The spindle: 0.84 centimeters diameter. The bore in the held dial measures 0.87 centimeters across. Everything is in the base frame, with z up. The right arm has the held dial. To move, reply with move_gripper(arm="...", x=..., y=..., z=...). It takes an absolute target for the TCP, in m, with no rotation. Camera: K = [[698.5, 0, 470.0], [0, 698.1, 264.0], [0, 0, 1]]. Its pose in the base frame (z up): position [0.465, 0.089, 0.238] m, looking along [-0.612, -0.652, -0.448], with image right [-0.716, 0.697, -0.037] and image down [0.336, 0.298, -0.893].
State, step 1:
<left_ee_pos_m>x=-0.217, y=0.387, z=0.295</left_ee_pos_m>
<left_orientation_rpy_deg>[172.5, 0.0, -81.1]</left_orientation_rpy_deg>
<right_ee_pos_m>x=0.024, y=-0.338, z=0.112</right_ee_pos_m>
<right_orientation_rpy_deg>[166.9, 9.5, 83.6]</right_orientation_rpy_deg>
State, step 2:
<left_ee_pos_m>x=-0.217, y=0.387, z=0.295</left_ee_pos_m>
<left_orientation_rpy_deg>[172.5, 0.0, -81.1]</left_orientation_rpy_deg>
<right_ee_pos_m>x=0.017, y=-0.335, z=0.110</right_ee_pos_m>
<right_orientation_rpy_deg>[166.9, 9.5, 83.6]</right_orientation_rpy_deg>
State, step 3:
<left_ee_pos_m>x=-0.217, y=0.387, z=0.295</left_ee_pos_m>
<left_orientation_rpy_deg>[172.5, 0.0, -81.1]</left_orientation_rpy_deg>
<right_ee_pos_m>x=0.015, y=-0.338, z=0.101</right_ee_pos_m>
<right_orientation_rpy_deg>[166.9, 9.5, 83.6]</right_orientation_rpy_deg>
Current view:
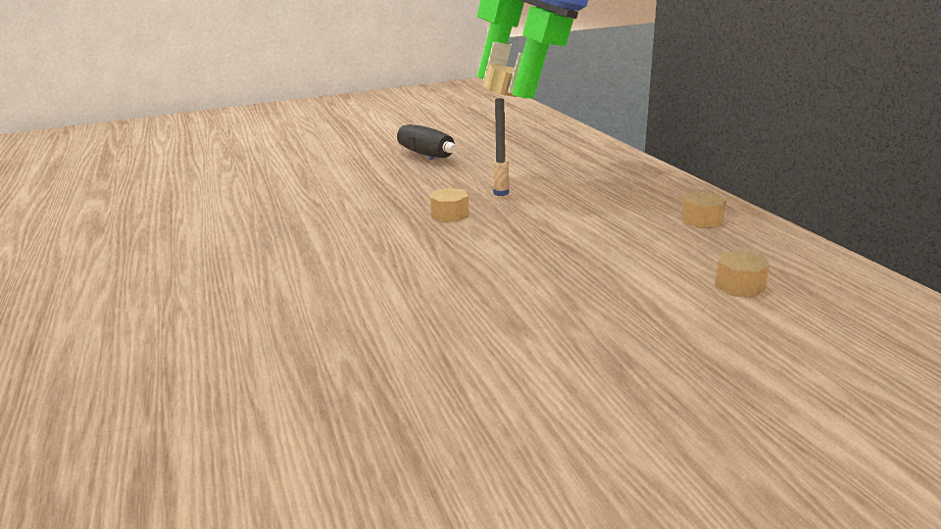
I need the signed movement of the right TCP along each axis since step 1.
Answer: x=-0.009, y=0.000, z=-0.011
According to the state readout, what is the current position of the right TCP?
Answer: x=0.015, y=-0.338, z=0.101
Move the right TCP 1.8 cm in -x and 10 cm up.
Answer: move_gripper(arm="right", x=-0.003, y=-0.338, z=0.201)
